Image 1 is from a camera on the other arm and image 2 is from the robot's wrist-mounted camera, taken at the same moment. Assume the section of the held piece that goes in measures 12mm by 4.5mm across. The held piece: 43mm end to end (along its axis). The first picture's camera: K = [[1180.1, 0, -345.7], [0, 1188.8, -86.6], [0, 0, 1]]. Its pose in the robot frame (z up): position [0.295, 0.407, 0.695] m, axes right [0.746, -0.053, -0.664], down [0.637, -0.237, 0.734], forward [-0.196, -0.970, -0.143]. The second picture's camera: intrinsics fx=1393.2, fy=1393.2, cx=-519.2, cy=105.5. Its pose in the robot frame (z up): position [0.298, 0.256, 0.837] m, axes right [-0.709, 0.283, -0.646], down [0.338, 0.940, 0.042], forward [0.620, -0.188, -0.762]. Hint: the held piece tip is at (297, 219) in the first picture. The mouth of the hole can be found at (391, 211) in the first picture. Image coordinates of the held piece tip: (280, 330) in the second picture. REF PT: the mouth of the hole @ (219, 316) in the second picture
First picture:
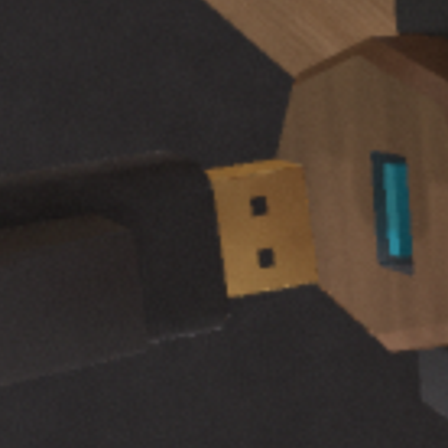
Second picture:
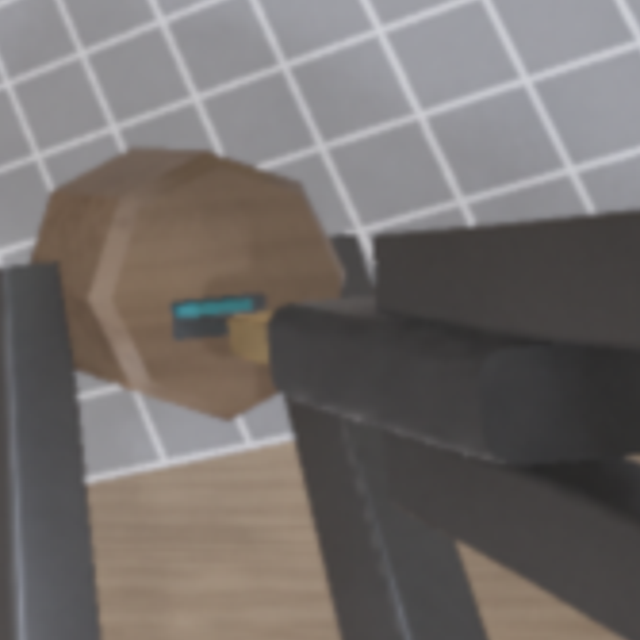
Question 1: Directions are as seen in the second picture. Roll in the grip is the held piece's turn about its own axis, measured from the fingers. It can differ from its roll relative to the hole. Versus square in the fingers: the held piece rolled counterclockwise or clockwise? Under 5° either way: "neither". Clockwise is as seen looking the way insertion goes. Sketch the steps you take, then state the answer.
Across its tip, its midline runs from (278, 311) to (282, 350)
Square in the fingers, that would run from (279, 311) to (281, 350)
So it's rolled about 2° counterclockwise
Answer: neither
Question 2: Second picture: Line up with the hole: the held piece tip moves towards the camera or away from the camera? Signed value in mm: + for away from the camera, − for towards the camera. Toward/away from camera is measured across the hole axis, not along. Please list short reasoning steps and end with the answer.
The second picture: tip at (280, 330), hole at (219, 316)
The first picture: tip at (297, 219), hole at (391, 211)
Let g be the gap along the axis, d the offset away from the second picture's camera, and s the offset downward in the second picture
s ≈ 0.0 mm
In the second picture it looks 6.3 mm out along the axis: 0.56 g + 0.83 d = 6.3
In the first picture it looks 8.6 mm out along the axis: 0.76 g - 0.34 d - 0.55 s = 8.6
Solving: g = 11.3 mm, d = 0.0 mm
Answer: 0.0
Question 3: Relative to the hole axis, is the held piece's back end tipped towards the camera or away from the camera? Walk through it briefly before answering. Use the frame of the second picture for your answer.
If it were straight, the held piece would be seen about 36° from end-on
It's seen about 31° from end-on
Its back end leans 36 - 31 = 5° towards the camera, so its tip points away from the camera
Answer: towards
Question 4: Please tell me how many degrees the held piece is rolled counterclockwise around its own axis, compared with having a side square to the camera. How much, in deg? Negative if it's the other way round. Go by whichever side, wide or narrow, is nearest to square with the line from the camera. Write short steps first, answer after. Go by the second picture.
Across its tip, its midline runs from (278, 311) to (282, 350)
Square to the camera, that would run from (284, 311) to (276, 349)
So it's rolled about 18° counterclockwise
Answer: 18
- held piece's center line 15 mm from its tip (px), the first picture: (166, 241)
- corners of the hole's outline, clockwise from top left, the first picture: (370, 149), (406, 155), (414, 277), (377, 265)
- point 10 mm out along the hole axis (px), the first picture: (308, 218)
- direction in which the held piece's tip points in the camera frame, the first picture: [0.98, -0.11, 0.15]
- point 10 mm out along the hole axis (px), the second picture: (273, 329)
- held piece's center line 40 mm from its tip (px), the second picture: (547, 393)
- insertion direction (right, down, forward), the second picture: [-0.09, 0.00, 1.00]
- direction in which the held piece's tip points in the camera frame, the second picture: [-0.01, 0.02, 1.00]
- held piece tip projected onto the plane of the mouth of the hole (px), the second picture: (219, 316)
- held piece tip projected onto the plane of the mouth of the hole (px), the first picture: (391, 211)
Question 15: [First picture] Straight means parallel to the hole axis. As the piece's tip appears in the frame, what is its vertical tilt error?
Tip tilted up
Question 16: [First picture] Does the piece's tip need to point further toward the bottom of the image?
Yes
